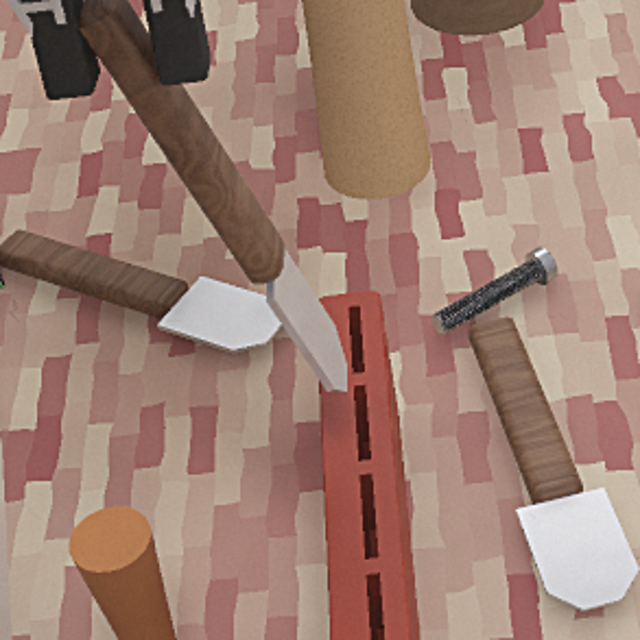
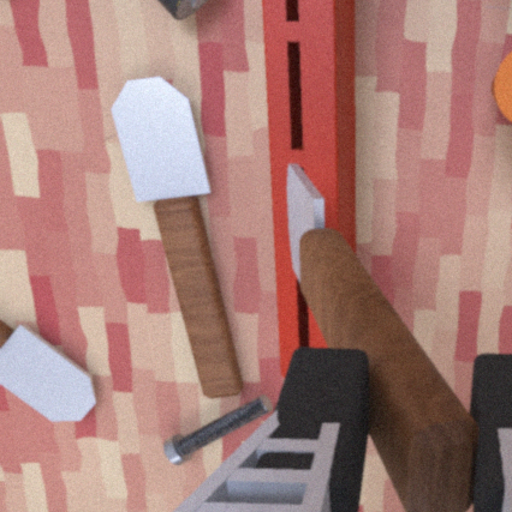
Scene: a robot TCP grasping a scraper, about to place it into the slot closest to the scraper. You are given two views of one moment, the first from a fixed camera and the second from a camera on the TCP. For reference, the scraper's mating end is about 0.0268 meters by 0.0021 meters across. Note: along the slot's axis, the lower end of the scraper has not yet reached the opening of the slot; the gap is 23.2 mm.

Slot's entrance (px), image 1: (362, 421)
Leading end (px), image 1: (345, 379)
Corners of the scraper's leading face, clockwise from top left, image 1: (343, 367), (347, 365), (347, 392), (344, 393)
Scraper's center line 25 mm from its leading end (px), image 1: (299, 310)
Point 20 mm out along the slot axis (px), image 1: (352, 370)
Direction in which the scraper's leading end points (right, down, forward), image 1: [0.43, 0.70, 0.56]
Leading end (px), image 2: (289, 208)
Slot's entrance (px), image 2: (299, 216)
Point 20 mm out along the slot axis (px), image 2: (286, 229)
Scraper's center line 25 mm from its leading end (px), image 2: (307, 239)
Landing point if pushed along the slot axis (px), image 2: (304, 196)
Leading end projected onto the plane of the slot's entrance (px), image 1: (357, 438)

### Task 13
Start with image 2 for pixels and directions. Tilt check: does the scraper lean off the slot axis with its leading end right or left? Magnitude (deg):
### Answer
19.2 deg left

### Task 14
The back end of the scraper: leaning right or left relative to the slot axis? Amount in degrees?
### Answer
19.2 deg right

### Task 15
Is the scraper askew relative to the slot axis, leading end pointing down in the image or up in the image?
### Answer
Up

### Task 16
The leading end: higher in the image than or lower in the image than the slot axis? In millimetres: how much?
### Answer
5.9 mm higher
